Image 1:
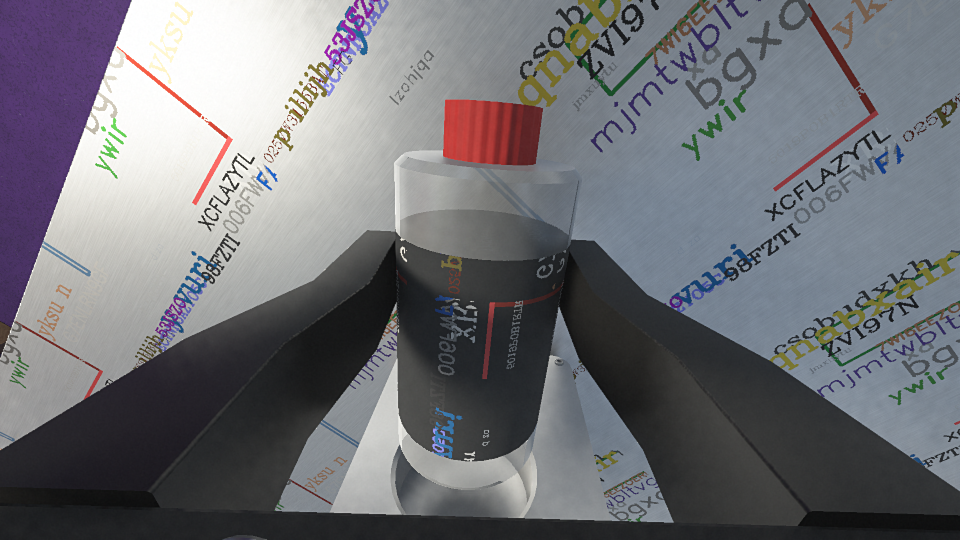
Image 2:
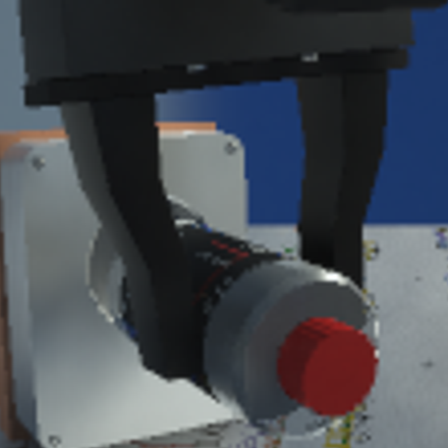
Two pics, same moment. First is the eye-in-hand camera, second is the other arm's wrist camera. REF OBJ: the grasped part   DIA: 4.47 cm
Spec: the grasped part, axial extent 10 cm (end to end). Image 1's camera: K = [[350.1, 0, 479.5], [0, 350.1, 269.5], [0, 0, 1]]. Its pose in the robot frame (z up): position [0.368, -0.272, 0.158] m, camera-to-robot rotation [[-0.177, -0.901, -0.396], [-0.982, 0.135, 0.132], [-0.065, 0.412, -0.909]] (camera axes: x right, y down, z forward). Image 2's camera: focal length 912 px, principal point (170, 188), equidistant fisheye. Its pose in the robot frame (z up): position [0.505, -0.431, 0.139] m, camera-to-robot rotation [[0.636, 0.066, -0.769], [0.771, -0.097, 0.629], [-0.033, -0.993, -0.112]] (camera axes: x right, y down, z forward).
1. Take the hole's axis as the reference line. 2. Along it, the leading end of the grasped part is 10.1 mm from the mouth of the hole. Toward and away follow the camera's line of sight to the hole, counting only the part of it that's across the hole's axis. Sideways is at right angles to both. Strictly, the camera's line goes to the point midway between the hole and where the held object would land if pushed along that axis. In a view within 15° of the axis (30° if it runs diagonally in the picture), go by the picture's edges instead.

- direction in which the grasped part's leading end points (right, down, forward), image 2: [-0.42, -0.13, 0.90]
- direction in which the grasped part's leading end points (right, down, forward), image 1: [-0.08, 0.92, 0.38]
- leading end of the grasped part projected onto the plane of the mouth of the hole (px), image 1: (465, 451)
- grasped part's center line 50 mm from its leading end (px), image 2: (240, 322)
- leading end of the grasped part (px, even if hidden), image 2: (167, 284)
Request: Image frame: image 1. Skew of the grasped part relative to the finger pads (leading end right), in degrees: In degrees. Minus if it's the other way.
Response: -2
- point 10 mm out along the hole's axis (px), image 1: (465, 443)
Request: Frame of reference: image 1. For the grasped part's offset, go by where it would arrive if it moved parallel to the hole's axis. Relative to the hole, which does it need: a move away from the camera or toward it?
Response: toward
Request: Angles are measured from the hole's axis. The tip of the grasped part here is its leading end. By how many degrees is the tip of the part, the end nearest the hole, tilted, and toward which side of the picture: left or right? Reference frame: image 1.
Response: 2° to the left
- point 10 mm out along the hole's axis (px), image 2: (165, 269)
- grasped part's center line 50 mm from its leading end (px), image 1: (477, 298)
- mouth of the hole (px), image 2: (152, 264)
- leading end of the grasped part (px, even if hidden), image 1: (466, 430)
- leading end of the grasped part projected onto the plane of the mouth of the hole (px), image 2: (154, 278)
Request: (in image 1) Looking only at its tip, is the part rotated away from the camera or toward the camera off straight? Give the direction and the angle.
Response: Toward the camera, 2°
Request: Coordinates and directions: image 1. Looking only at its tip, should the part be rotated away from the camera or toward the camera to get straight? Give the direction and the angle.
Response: Away from the camera, 2°
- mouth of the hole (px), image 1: (464, 464)
